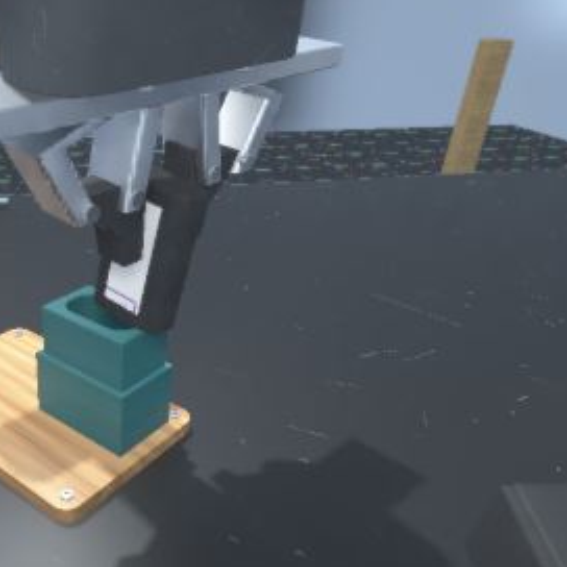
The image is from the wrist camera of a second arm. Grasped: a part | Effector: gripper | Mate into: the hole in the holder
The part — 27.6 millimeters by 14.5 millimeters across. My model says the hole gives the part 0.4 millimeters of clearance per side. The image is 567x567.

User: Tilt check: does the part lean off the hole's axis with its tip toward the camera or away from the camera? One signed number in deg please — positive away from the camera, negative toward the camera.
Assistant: 2
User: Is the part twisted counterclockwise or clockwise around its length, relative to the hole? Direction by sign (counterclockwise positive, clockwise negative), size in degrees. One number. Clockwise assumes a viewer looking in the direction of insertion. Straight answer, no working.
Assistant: 1
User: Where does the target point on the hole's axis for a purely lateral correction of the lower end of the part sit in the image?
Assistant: (104, 300)
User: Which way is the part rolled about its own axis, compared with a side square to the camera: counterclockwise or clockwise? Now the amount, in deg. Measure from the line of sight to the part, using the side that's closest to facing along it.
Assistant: 33° clockwise
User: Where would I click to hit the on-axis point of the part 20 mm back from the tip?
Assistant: (145, 255)
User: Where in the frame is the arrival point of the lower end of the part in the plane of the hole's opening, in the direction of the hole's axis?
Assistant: (132, 323)
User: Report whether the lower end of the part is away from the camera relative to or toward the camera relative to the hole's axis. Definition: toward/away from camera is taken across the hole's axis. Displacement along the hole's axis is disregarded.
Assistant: toward
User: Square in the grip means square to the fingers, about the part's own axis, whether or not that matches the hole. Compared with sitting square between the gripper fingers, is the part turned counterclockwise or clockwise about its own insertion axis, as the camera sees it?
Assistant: Counterclockwise
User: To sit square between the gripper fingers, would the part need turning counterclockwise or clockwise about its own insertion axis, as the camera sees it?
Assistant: Clockwise
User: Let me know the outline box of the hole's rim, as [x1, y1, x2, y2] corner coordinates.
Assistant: [65, 294, 144, 330]
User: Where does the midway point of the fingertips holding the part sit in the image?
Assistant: (151, 244)
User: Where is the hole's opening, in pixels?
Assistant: (104, 311)
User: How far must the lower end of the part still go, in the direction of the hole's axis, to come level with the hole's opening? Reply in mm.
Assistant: 3.9 mm
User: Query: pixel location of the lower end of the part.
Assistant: (132, 312)
